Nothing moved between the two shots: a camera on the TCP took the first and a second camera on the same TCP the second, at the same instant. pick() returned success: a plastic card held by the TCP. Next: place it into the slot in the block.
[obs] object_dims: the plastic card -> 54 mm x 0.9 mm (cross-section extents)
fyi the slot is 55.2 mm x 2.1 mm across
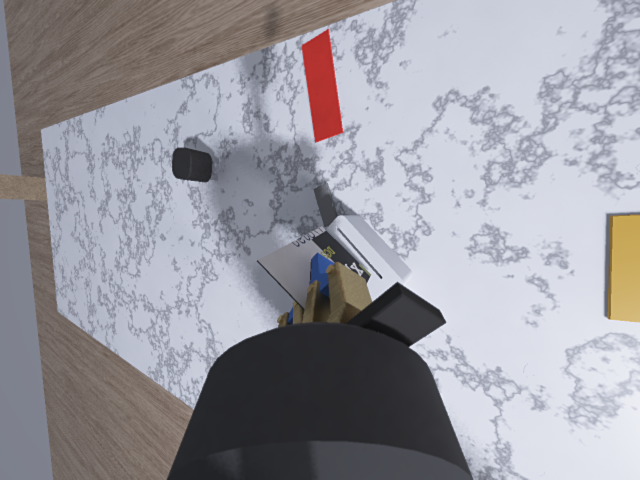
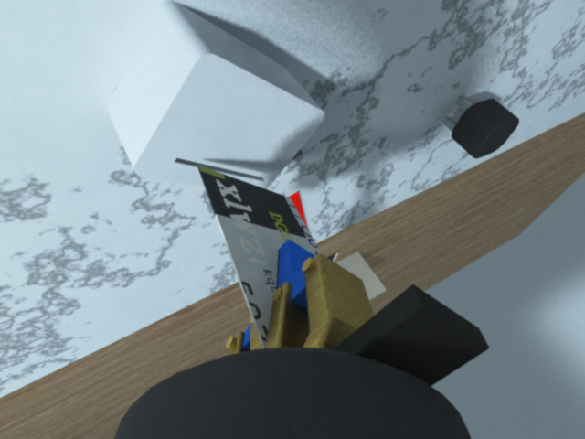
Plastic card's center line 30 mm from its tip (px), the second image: (270, 229)
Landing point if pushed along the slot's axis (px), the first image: (351, 248)
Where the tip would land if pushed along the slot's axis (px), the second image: (239, 168)
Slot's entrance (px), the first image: (358, 251)
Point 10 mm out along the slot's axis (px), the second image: (235, 186)
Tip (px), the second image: (248, 183)
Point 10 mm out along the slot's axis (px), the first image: (353, 253)
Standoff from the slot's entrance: 10.1 mm

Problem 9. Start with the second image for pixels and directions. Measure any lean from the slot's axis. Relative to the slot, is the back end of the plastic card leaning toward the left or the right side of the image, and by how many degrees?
Toward the left side, 5.5 degrees
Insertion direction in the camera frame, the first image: [0.50, -0.09, 0.86]
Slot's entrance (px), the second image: (226, 171)
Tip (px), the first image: (346, 250)
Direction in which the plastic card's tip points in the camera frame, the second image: [-0.37, -0.70, 0.61]

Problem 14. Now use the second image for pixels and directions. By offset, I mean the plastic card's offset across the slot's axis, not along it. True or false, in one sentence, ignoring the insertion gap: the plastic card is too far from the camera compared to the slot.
True, it is too far from the camera.

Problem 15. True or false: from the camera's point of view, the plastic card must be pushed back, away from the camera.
False
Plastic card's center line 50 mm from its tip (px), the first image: (323, 273)

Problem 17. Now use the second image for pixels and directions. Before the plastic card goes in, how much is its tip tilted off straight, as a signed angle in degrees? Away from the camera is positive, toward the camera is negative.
+10.2°

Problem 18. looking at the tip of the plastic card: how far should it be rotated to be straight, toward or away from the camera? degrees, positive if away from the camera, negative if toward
-10.2°

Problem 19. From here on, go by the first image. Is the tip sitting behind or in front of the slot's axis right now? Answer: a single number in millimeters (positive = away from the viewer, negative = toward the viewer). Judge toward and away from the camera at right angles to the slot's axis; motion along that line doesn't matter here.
5.2

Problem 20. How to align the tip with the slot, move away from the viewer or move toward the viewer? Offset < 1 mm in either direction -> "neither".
Toward
